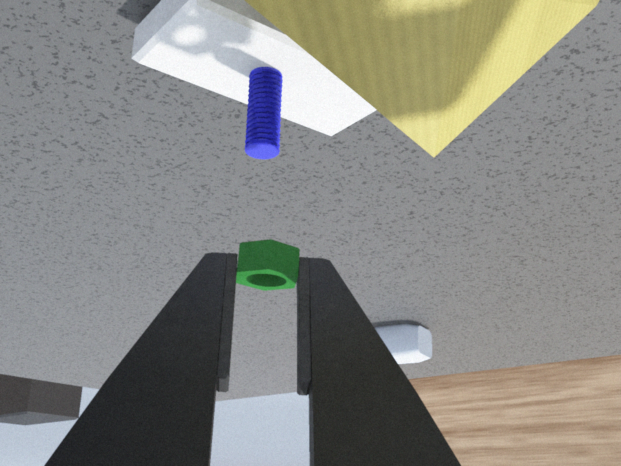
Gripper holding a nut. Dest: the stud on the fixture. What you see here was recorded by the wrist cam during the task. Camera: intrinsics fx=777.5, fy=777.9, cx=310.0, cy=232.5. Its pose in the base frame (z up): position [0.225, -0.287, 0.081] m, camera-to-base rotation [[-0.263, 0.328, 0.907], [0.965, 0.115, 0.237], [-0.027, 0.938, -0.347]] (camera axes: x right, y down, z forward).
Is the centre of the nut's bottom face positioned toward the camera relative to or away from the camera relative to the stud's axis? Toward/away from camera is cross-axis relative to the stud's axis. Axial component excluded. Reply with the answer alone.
away
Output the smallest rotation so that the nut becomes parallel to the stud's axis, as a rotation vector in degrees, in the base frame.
[-2, 1, 0]
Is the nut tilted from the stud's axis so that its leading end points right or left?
right
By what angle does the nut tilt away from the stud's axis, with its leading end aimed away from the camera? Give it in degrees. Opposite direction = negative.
+1.6
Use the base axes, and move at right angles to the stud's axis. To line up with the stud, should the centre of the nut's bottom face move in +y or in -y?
-y
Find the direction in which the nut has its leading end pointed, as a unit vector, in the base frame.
[0.02, 0.04, -1.00]
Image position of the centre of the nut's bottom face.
[268, 250]
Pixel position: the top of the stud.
[262, 152]
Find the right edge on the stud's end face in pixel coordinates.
[279, 153]
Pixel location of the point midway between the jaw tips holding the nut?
[267, 262]
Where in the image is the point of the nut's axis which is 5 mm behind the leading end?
[266, 279]
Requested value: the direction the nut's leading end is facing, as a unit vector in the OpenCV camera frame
[0.06, -0.93, 0.37]
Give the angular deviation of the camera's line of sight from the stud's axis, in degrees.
63.9°
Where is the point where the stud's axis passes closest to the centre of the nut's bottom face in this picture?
[256, 246]
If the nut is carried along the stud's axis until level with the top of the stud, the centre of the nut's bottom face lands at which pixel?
[273, 157]
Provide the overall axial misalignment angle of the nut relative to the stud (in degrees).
2.4°
